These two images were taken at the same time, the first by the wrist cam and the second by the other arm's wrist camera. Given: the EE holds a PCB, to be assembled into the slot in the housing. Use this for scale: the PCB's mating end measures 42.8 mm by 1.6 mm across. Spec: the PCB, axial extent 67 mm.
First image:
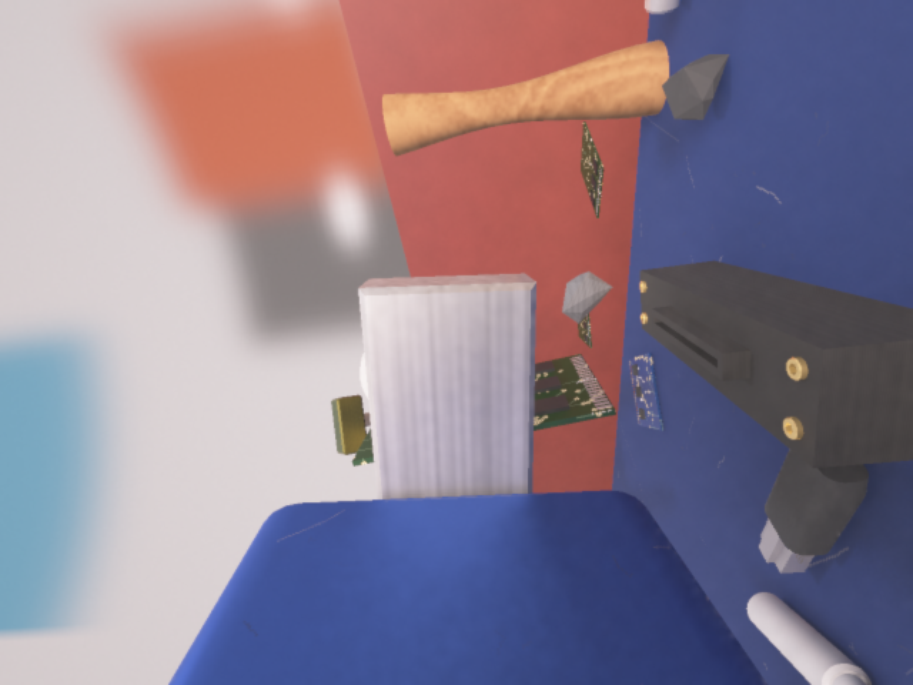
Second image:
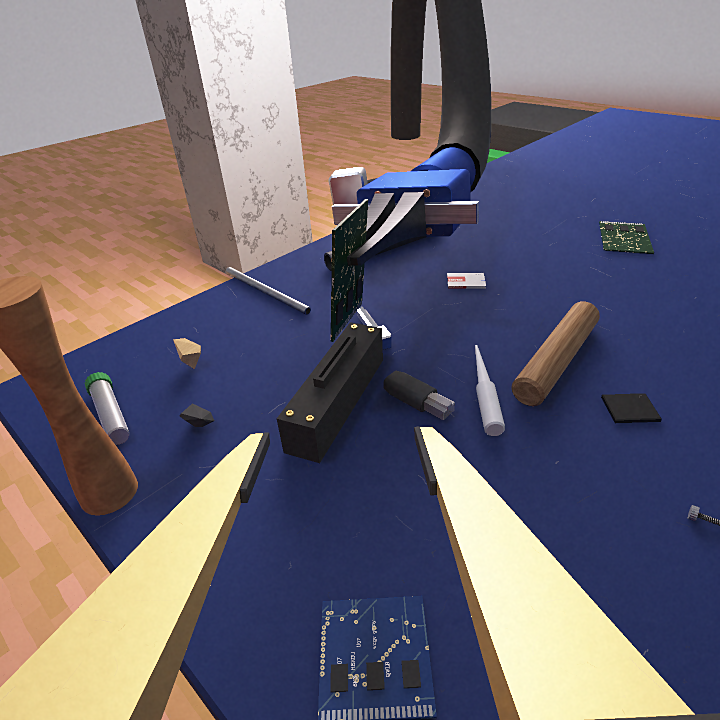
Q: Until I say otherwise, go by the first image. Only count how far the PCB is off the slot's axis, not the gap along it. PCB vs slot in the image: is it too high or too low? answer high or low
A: low
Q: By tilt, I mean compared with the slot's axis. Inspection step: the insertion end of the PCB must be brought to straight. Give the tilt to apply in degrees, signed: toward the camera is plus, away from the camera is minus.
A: -2°
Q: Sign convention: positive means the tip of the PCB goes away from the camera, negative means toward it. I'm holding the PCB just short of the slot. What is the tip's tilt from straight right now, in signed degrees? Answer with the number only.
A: -2
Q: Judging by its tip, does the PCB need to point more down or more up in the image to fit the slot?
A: down
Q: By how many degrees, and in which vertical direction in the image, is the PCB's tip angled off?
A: 6° up
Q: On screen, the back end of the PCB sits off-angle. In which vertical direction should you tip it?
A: Up
